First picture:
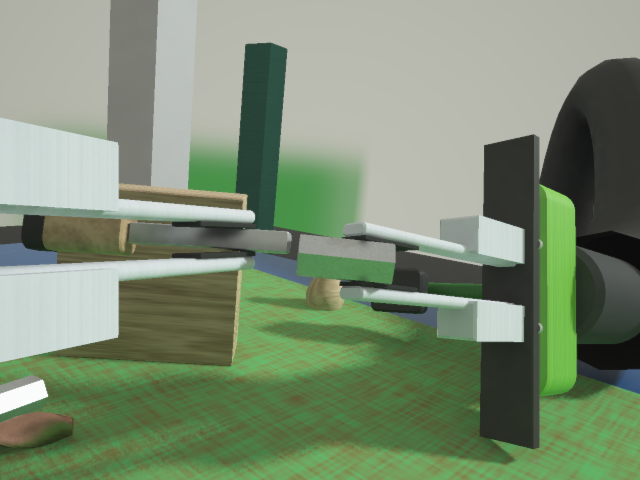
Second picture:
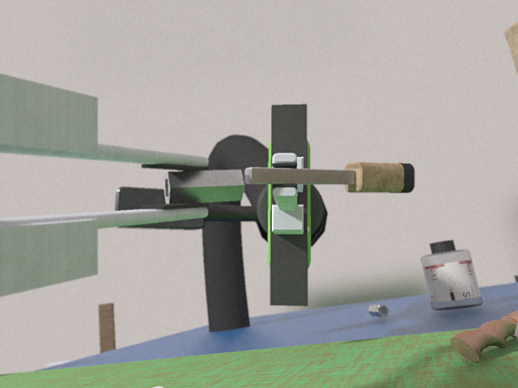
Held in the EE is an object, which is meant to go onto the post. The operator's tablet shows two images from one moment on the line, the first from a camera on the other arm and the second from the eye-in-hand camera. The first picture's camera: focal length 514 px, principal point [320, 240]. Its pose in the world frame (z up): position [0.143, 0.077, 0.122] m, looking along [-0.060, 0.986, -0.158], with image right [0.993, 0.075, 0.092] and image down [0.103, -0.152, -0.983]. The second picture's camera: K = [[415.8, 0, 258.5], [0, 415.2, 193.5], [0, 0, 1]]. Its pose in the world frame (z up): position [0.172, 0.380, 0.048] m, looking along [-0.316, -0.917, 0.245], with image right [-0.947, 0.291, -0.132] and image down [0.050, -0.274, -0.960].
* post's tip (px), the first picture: [290, 243]
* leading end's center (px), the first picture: [298, 255]
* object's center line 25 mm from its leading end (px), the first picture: [380, 263]
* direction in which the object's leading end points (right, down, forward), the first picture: [-0.99, -0.10, 0.00]
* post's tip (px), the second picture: [246, 175]
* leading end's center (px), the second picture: [239, 185]
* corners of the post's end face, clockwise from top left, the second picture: [244, 169], [249, 168], [249, 182], [244, 182]
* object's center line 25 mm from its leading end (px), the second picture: [175, 187]
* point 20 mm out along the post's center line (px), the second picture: [196, 174]
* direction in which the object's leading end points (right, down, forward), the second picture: [0.93, -0.04, 0.37]
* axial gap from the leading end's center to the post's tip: 2.6 mm
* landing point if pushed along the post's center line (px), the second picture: [245, 185]
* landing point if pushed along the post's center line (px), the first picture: [289, 254]
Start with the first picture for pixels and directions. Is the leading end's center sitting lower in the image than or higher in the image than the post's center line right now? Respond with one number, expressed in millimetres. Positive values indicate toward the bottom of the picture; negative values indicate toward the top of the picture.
+3.5
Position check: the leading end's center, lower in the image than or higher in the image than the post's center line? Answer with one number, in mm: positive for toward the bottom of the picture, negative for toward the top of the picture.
+3.5
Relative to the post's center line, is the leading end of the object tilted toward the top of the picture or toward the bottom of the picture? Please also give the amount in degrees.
up, 2°
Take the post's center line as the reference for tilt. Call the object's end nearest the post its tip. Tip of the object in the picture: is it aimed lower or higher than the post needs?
higher
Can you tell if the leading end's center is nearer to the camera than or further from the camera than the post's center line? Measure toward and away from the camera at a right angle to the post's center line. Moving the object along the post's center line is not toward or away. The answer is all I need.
nearer
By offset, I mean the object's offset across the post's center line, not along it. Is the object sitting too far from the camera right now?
No
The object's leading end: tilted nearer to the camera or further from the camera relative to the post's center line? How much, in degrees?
0°
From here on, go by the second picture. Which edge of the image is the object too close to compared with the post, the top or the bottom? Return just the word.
bottom
